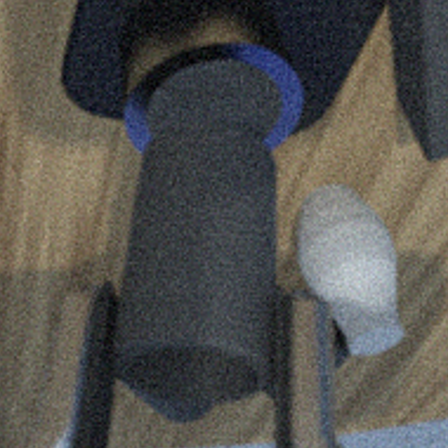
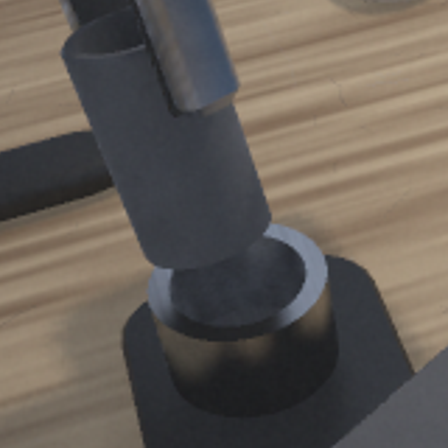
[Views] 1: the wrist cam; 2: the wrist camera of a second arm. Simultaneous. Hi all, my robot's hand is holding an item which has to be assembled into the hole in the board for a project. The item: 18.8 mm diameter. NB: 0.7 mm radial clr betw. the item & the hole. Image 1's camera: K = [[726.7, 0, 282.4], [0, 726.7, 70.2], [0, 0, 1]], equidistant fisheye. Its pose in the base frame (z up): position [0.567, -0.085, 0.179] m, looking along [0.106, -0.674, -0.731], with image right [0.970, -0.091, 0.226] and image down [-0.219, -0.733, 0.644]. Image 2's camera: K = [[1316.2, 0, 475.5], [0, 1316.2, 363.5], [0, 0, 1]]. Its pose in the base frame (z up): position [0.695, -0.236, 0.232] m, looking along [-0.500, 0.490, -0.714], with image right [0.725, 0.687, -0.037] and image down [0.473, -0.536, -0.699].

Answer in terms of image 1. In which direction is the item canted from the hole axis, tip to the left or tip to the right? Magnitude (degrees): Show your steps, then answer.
Tip at (208, 168)
30 mm back along its center line: (192, 368)
If it were straight, that would be at (252, 361)
The difference has a component of 59.6 px to the left
At about 8.77 px/mm, that's 59.6 / 8.77 = 6.8 mm
Its rear end leans asin(6.8 / 30) = 13° that way, so its tip points to the right
Answer: 13° right
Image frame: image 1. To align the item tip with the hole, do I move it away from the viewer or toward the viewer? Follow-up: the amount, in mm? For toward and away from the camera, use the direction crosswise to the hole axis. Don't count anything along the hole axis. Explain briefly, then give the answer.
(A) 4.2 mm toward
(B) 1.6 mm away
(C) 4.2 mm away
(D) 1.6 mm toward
Image 1: tip at (208, 168), hole at (215, 113)
Image 2: tip at (207, 232), hole at (237, 278)
Let g be the gap along the axis, d the offset away from image 1's camera, and s the offset to the right in image 1
s ≈ -2.5 mm
In image 1 it looks 7.1 mm out along the axis: 0.71 g + 0.71 d + 0.01 s = 7.1
In image 2 it looks 7.3 mm out along the axis: 0.76 g - 0.33 d - 0.56 s = 7.3
Solving: g = 8.5 mm, d = 1.6 mm
Answer: D
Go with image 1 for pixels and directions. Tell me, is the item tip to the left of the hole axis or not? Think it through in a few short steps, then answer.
Tip at (208, 168), hole at (215, 113)
Gap along the axis ≈ 8.5 mm
Pushed straight in, it lands at (200, 125)
Its miss has a component of 17.2 px to the left
Scale that way ≈ 6.85 px/mm
Offset = 17.2 / 6.85 = 2.5 mm
Answer: Yes
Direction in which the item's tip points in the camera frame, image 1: [0.00, -0.68, 0.73]
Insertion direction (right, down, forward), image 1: [-0.23, -0.64, 0.73]
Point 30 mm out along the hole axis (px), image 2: (199, 107)
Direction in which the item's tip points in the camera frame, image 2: [0.20, 0.79, 0.58]
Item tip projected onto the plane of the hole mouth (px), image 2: (217, 276)
